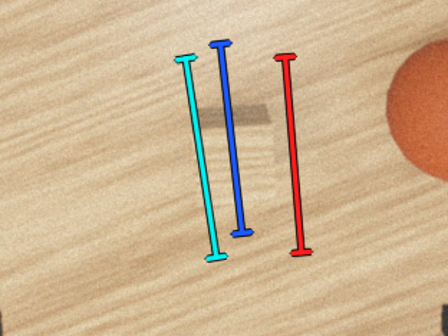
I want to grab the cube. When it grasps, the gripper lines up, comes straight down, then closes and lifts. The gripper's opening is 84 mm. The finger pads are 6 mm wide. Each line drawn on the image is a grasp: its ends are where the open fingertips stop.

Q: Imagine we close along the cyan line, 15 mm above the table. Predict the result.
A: It's held firmly, and lifts cleanly.
